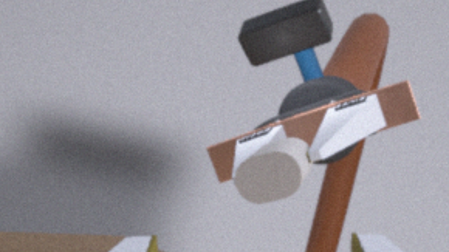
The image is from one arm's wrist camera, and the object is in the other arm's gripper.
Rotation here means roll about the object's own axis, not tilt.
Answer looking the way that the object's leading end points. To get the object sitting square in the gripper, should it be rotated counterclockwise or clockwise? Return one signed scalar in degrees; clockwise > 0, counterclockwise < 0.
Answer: 4
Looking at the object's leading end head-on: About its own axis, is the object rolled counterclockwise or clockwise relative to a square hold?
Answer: clockwise
